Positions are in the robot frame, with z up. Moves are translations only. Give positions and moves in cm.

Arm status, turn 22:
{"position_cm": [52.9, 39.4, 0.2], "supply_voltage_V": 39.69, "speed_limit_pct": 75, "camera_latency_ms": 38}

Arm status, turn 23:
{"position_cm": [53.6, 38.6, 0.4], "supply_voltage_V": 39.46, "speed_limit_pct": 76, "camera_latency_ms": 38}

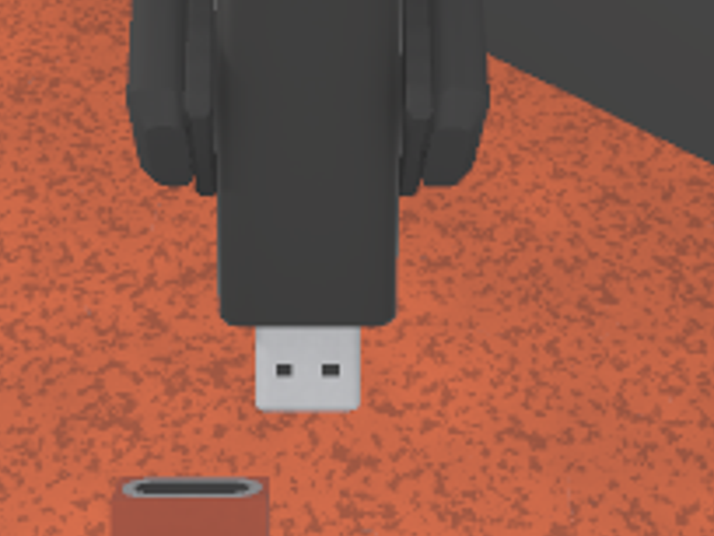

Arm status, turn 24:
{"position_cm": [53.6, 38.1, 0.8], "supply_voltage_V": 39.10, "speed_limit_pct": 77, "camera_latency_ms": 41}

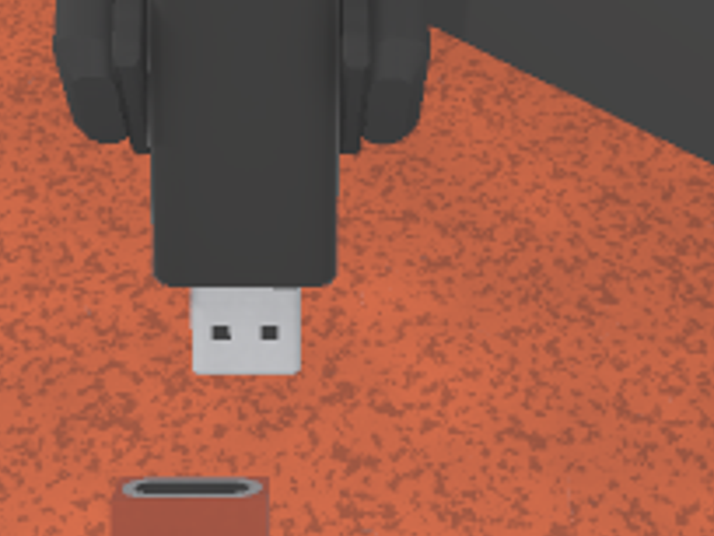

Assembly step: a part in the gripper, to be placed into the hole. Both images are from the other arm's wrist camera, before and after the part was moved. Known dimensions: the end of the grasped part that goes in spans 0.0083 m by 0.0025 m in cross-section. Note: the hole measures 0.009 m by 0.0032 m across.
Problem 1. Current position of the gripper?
[53.6, 38.1, 0.8]
